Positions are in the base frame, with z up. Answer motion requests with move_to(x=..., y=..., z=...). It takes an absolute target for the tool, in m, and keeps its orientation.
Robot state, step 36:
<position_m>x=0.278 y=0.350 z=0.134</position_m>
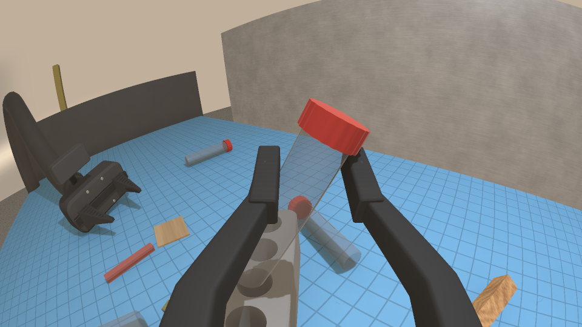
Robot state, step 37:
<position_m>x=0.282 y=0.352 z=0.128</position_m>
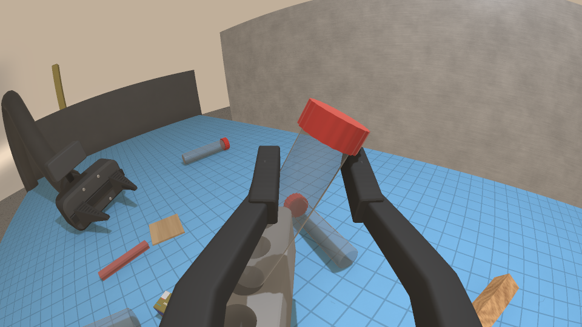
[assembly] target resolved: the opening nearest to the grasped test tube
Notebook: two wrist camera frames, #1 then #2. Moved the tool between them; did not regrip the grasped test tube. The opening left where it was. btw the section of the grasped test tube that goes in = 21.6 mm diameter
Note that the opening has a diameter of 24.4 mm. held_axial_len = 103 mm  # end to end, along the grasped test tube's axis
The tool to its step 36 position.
move_to(x=0.278, y=0.350, z=0.134)
